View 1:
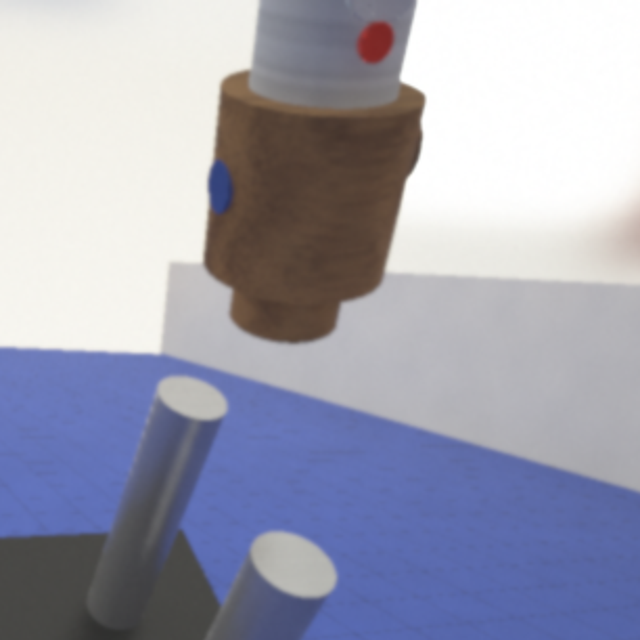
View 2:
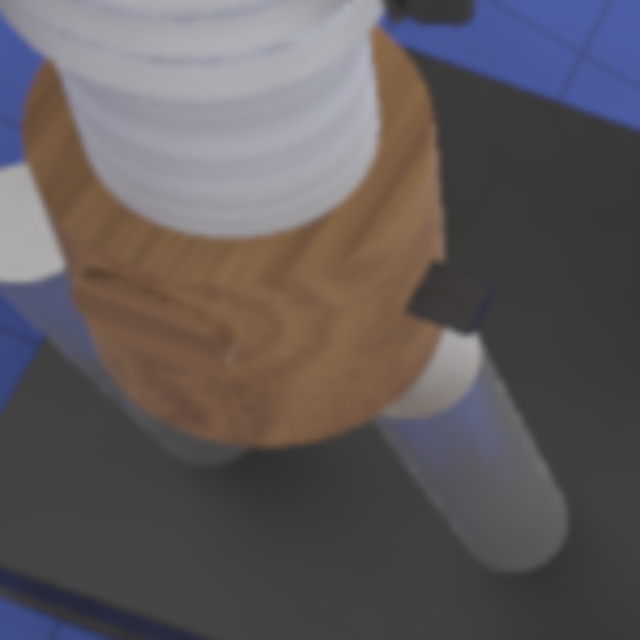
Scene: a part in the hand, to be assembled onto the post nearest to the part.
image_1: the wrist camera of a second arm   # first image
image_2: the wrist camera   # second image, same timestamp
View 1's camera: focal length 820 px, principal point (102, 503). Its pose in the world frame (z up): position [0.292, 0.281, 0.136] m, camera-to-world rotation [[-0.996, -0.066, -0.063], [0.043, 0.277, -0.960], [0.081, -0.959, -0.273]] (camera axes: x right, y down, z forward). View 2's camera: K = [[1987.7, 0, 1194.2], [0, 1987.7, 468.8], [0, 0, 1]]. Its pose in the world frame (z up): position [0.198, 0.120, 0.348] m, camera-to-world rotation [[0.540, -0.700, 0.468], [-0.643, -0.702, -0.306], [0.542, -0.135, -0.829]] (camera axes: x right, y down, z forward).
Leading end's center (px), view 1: (282, 318)
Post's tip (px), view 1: (192, 397)
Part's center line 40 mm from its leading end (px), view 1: (322, 84)
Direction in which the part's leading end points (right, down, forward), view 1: [-0.02, 0.77, 0.64]
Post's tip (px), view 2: (412, 358)
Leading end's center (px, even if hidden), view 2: (284, 355)
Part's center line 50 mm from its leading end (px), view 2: (216, 45)
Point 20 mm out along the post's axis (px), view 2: (368, 287)
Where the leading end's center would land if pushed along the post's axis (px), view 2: (339, 425)
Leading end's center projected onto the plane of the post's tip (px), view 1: (243, 409)
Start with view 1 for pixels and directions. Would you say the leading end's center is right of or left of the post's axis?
Right
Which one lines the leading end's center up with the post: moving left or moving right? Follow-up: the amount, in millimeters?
Left, 10.6 mm
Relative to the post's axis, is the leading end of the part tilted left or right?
Right
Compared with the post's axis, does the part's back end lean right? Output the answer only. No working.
No
